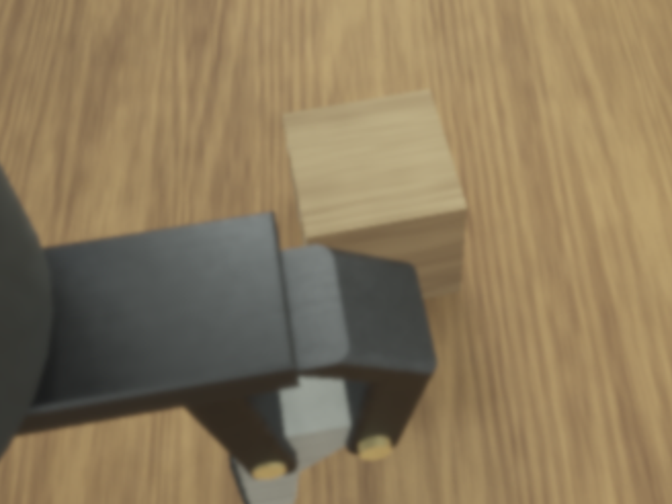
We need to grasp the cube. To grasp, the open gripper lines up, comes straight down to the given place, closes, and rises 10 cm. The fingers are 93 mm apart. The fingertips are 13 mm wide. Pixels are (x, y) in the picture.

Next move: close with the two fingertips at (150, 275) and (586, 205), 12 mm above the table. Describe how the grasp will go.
It's held firmly, and lifts cleanly.
